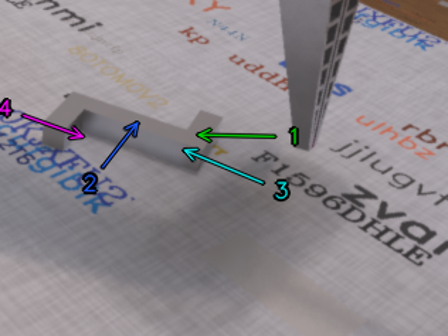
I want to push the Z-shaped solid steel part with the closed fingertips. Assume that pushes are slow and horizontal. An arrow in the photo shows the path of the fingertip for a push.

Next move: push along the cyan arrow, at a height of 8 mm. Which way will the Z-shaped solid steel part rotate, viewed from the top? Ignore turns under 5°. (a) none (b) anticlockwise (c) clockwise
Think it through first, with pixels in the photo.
The push goes from (262, 182) to (184, 150).
In the photo, it goes mostly left.
The center of mass is at (132, 130).
The push's line passes through the center of mass.
Pushing left, through the center of mass, slides it with almost no turn.
Answer: a
